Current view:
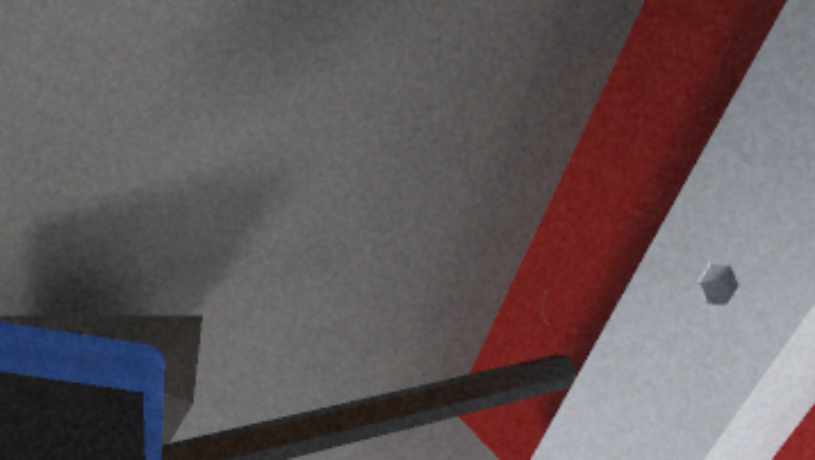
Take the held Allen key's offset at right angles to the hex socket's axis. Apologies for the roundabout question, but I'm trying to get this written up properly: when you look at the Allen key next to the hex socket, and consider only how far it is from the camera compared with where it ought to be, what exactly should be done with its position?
Move it closer to the camera

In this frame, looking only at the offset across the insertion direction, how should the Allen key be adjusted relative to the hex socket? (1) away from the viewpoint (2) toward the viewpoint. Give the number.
2

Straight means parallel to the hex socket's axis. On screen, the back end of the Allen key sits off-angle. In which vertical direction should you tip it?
Up

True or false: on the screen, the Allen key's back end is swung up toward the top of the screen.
False

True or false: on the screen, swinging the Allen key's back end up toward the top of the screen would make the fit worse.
False

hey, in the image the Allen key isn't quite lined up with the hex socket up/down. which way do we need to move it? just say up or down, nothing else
up

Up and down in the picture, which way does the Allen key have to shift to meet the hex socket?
Up

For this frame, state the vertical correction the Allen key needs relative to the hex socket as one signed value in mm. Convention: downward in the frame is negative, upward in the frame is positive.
+5.0 mm
